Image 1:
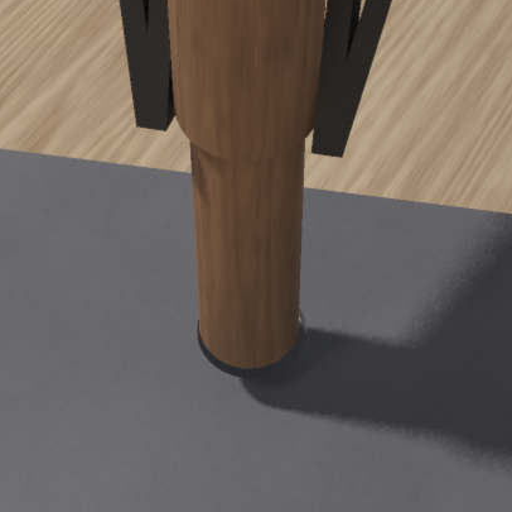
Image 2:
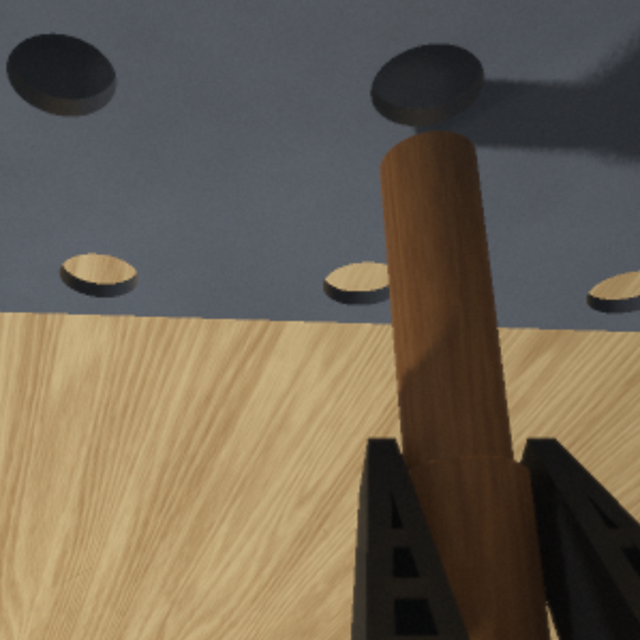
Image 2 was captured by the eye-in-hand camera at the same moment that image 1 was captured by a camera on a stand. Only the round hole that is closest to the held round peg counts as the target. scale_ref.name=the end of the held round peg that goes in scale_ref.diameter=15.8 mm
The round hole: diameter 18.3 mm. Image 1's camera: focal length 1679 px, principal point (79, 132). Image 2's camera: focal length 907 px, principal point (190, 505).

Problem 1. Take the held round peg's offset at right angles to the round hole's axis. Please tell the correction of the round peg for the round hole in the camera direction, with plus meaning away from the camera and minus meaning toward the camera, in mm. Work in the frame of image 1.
+6 mm
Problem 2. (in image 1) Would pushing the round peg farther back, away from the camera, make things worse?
No
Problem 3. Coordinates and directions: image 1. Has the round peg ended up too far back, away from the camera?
No
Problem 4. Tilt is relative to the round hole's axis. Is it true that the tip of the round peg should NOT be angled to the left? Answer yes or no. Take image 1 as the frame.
yes
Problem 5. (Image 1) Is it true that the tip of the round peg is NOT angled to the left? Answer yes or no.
no
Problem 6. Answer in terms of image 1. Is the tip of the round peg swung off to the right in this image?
No.
